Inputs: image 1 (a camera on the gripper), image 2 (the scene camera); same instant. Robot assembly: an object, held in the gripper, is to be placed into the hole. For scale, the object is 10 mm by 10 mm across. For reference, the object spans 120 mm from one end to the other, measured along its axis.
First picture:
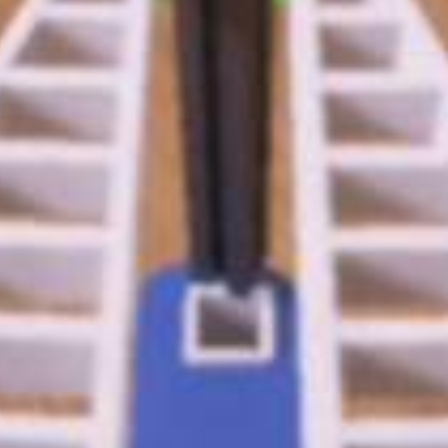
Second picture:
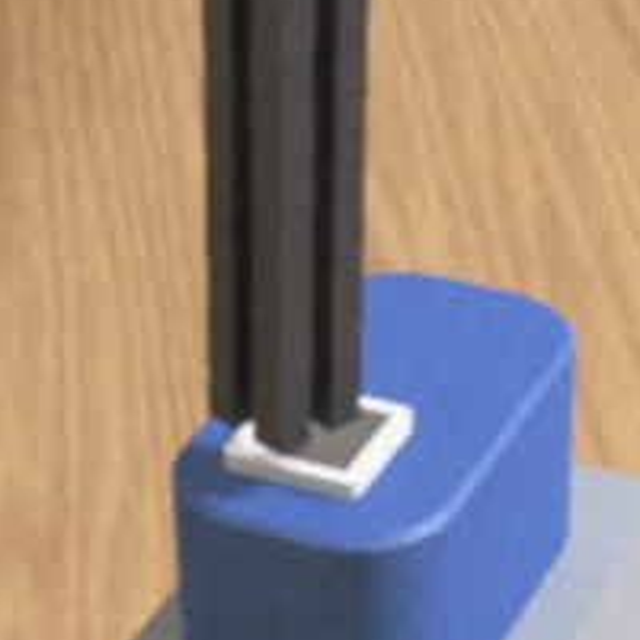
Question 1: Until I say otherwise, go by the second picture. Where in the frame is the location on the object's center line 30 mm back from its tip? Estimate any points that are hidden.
(285, 124)

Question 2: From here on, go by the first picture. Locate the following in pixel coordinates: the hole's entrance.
(229, 322)

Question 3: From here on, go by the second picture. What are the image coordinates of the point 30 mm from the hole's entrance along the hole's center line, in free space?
(310, 153)

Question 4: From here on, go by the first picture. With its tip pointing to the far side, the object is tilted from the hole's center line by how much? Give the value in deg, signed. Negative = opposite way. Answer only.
1.8

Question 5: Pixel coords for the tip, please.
(230, 268)

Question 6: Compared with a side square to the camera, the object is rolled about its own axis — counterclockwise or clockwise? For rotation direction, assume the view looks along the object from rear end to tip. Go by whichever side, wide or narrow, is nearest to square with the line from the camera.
Clockwise

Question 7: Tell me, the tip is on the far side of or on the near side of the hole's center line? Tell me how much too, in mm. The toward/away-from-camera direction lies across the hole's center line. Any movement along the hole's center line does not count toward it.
Far side, 6.9 mm

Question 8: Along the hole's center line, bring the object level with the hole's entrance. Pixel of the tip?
(229, 287)

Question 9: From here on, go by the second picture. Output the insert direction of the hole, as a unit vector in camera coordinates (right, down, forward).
[-0.02, 0.85, 0.53]

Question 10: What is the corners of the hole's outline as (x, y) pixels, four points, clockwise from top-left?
(292, 390), (393, 414), (346, 472), (242, 447)

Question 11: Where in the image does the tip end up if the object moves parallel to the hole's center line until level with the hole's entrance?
(286, 467)

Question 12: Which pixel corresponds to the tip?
(284, 416)

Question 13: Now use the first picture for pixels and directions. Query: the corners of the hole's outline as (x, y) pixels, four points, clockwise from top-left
(196, 294), (262, 295), (263, 350), (195, 350)

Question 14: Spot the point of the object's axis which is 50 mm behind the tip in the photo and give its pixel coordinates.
(226, 68)

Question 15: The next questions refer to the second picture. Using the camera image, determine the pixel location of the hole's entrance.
(318, 430)

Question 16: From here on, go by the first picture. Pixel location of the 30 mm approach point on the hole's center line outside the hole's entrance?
(231, 215)

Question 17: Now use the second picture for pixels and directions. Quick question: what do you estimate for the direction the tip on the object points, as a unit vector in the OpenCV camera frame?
[-0.05, 0.86, 0.51]

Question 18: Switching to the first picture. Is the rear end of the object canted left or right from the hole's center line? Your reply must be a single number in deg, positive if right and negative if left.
-1.3

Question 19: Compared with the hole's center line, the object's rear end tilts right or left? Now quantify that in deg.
Left, 1.3°

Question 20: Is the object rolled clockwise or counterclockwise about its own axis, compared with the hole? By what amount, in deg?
Clockwise, 21.5°

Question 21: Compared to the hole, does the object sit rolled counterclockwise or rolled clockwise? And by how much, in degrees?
Clockwise, 21.5°

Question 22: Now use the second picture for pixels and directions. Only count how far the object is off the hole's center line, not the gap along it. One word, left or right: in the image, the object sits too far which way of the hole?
left
